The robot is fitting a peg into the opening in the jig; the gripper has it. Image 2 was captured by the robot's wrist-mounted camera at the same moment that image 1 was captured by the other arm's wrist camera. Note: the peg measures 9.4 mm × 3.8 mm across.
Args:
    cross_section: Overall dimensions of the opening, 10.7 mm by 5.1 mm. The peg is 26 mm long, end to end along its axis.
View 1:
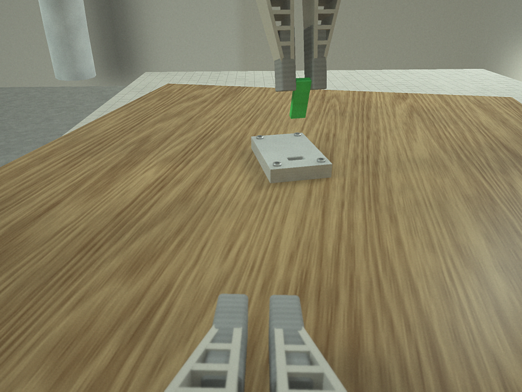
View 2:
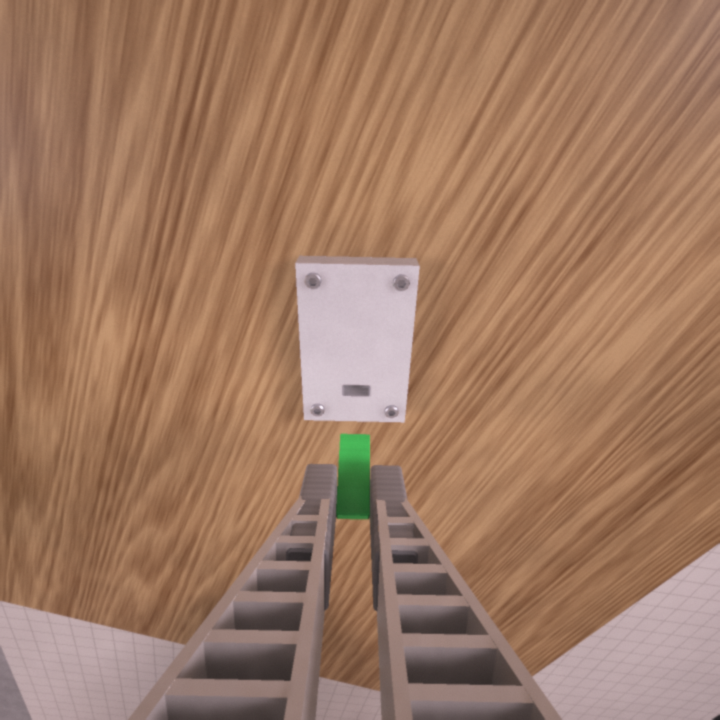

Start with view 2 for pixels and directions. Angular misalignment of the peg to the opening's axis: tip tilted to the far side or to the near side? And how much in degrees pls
19° to the near side
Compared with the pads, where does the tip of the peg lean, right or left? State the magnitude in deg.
0°
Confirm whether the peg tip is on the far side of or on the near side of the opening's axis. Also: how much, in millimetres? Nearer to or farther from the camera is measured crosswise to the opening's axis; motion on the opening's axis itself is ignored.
0.7 mm to the near side
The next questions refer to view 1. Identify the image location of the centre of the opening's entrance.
(295, 158)
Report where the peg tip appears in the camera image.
(297, 117)
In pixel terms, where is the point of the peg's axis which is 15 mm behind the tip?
(300, 95)
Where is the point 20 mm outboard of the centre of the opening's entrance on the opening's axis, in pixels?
(297, 128)
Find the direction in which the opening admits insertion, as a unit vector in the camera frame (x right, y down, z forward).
[0.01, 0.89, 0.46]
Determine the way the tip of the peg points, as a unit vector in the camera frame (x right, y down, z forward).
[-0.06, 0.69, 0.72]
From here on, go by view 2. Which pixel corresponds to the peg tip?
(355, 436)
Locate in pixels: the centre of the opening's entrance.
(356, 391)
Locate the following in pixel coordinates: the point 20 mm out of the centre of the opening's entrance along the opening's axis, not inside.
(355, 424)
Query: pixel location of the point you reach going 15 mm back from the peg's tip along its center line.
(353, 480)
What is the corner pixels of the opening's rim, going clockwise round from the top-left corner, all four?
(341, 385), (370, 386), (370, 397), (341, 396)
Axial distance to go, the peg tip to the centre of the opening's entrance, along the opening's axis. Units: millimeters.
26.9 mm
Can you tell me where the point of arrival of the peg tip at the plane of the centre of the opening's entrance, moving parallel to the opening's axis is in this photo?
(356, 389)
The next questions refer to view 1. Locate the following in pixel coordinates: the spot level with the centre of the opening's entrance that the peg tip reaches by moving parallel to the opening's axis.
(295, 157)
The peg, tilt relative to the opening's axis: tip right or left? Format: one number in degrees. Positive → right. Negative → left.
-5
